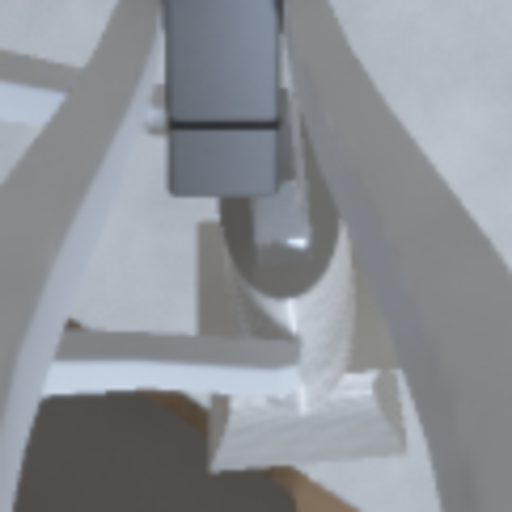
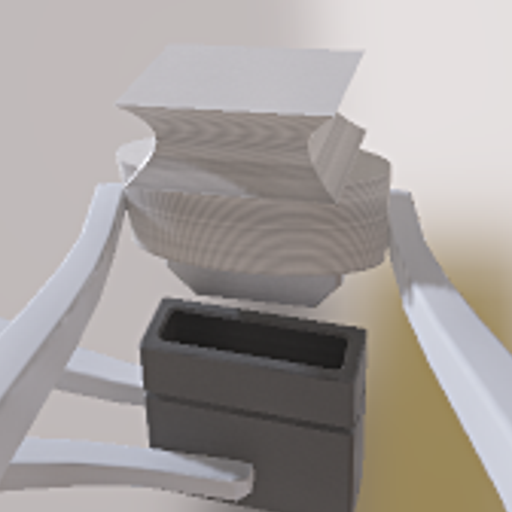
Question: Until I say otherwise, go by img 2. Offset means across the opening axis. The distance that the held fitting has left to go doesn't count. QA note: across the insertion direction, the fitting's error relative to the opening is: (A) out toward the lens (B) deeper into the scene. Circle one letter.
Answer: B
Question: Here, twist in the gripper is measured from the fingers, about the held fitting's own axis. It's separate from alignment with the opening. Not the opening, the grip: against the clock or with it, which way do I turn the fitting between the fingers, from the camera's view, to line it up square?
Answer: against
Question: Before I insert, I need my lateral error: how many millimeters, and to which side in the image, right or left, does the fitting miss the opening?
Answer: 1.1 mm, right
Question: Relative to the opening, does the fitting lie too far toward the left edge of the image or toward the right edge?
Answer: It lies too far toward the right edge.
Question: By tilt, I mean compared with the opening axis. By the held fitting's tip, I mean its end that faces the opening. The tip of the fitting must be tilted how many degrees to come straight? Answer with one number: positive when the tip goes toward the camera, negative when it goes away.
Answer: -7°
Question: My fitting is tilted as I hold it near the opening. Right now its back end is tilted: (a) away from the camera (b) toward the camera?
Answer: a
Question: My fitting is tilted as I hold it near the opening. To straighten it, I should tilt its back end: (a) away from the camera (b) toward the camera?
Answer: b
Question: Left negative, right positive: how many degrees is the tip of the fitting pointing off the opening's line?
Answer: 2°
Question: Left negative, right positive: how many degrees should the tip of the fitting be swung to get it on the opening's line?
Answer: -2°
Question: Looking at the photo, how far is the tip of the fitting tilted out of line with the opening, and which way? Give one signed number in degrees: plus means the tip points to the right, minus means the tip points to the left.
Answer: 2°
